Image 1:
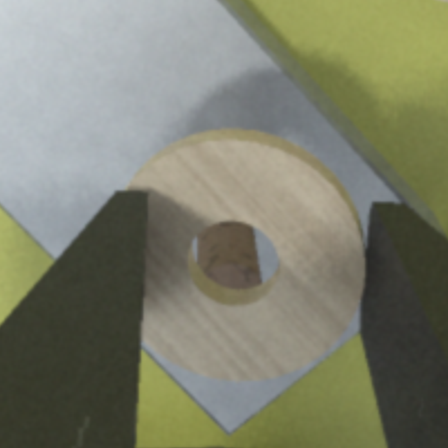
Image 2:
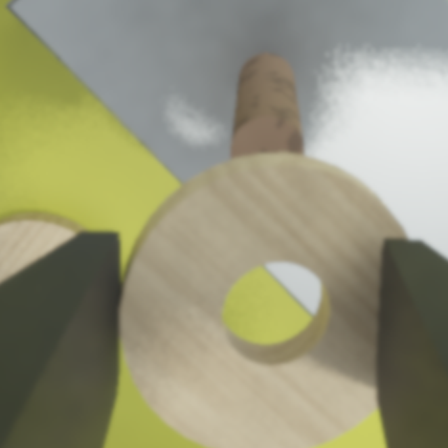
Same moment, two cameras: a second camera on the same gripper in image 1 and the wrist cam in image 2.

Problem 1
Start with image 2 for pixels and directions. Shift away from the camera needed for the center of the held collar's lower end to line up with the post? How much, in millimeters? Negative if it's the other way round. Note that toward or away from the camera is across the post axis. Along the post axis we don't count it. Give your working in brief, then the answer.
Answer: Image 2: leading end at [269, 294], post at [267, 152]
Image 1: leading end at [237, 248], post at [231, 293]
Let g be the gap along the axis, d the offset away from image 2's camera, and s the offset to the right in image 2
s ≈ -0.1 mm
In image 2 it looks 14.4 mm out along the axis: 0.29 g + 0.96 d = 14.4
In image 1 it looks -5.2 mm out along the axis: 0.44 g - 0.89 d - 0.09 s = -5.2
Solving: g = 11.5 mm, d = 11.5 mm
=> -11.5
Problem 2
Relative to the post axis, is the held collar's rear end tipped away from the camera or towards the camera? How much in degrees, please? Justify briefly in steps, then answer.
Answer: Leading end at [269, 294]
10 mm back along its center line: [286, 342]
If it were straight, that would be at [270, 342]
The difference has a component of 0.1 px away from the camera
At about 10.08 px/mm, that's 0.1 / 10.08 = 0.0 mm
Its rear end leans asin(0.0 / 10) = 0° that way
=> 0 degrees
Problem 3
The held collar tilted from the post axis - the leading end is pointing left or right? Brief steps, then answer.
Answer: Leading end at [269, 294]
10 mm back along its center line: [286, 342]
If it were straight, that would be at [270, 342]
The difference has a component of 16.0 px right
At about 10.79 px/mm, that's 16.0 / 10.79 = 1.5 mm
Its rear end leans asin(1.5 / 10) = 9° that way, so its leading end points left
=> left
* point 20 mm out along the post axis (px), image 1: [238, 371]
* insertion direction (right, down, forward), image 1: [0.00, -0.25, 0.97]
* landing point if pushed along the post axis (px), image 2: [268, 250]
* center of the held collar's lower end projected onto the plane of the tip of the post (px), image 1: [232, 211]
